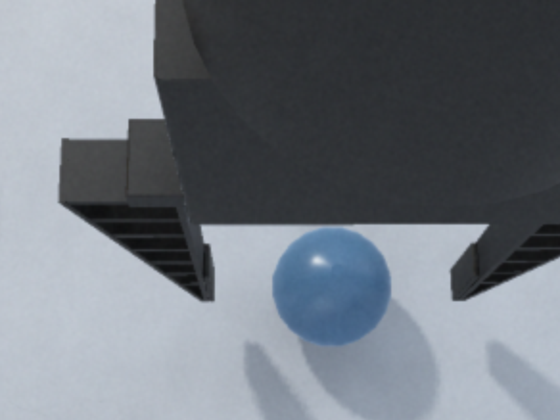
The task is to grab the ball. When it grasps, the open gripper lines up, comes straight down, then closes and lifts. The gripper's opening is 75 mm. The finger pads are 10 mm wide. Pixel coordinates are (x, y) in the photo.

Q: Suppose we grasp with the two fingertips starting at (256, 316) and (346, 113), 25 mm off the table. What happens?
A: A finger catches its edge, and pushes it aside.
